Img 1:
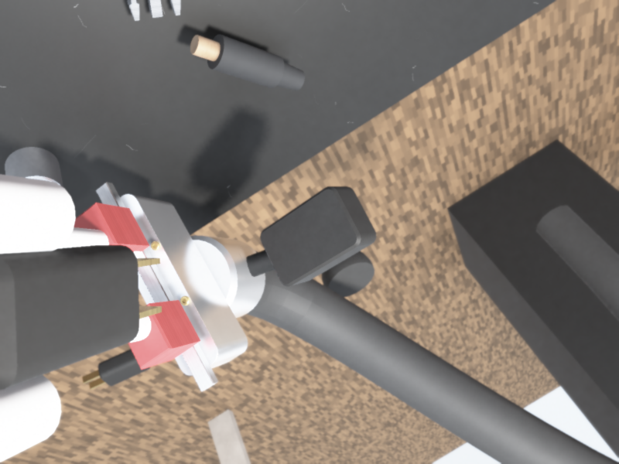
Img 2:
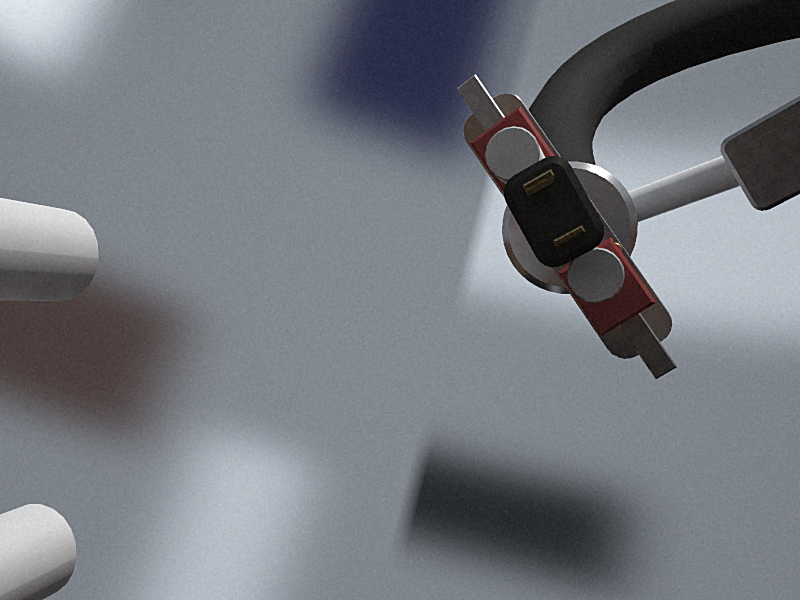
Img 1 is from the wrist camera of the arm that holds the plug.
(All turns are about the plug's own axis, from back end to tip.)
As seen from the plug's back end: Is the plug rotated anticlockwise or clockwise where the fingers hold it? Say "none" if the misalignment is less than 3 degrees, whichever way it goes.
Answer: Anticlockwise

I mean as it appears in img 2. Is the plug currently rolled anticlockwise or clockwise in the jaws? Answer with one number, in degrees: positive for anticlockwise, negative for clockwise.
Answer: -5

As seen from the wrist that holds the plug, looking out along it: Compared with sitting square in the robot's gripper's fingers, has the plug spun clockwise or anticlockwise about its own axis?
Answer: Anticlockwise

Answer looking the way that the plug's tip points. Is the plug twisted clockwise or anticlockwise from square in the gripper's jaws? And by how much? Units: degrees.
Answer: 5 degrees anticlockwise
